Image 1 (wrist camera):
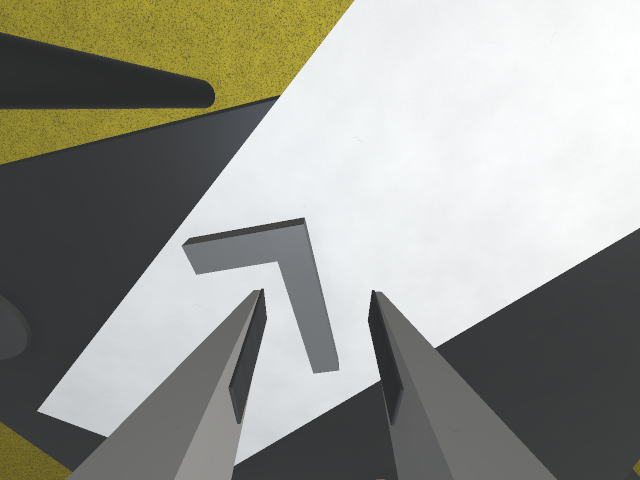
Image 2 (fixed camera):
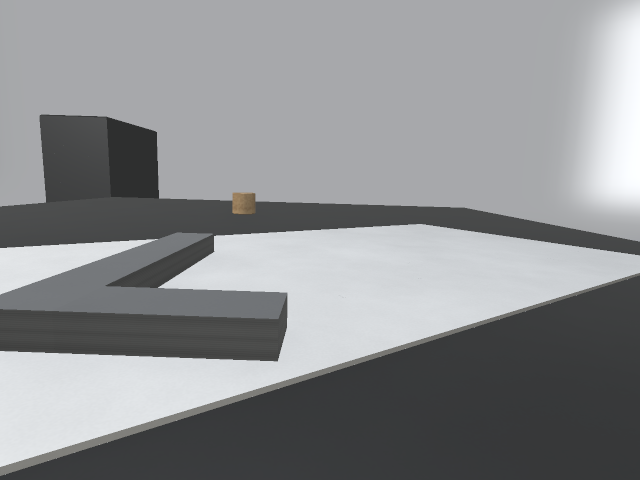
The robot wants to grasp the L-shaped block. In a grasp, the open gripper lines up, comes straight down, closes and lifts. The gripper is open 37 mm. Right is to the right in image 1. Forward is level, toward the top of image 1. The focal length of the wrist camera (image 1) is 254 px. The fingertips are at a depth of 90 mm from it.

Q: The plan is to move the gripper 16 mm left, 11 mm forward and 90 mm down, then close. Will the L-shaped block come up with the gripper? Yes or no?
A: No

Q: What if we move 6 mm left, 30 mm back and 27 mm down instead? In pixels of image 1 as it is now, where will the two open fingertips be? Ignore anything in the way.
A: (269, 313) and (342, 314)

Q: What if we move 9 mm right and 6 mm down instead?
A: (291, 293) and (390, 294)
